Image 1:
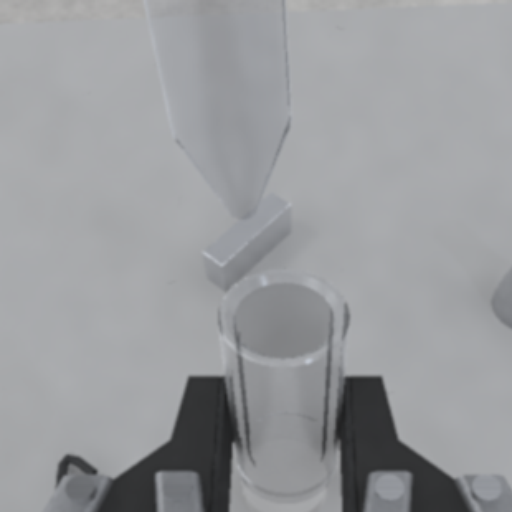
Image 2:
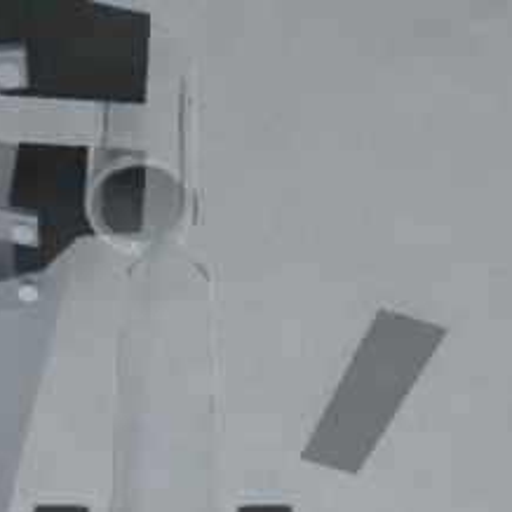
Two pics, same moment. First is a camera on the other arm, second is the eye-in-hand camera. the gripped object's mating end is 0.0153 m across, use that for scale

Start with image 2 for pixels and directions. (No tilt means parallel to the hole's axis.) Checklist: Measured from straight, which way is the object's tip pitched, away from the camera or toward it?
The tip is pitched 3° away from the camera.
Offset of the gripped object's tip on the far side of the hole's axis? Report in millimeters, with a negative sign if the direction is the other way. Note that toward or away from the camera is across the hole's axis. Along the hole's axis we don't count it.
-5.5
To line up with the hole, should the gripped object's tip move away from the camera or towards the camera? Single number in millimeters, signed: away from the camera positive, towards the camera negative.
5.5
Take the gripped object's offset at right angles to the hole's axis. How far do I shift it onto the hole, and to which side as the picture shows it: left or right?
4.7 mm to the left
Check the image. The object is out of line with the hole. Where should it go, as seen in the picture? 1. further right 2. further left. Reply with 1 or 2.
2
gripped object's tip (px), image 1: (243, 210)
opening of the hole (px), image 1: (283, 313)
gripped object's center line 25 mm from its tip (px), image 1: (219, 28)
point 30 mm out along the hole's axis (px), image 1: (279, 142)
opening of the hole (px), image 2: (141, 209)
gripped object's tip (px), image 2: (167, 241)
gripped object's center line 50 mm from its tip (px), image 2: (165, 454)
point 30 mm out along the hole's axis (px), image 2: (137, 321)
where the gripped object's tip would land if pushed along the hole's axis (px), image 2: (167, 183)
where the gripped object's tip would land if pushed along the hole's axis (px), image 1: (249, 292)
